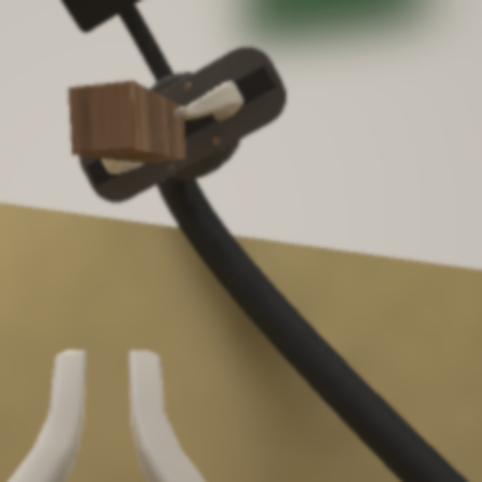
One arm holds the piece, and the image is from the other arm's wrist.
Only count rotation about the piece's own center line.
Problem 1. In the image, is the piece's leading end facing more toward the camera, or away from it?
Toward

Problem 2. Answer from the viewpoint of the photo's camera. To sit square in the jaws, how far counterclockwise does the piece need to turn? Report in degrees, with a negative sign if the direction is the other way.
24

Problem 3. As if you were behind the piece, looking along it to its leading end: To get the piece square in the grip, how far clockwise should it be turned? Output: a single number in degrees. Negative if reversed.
24

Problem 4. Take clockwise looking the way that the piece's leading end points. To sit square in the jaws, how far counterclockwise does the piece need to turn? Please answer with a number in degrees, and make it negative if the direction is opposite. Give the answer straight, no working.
-24
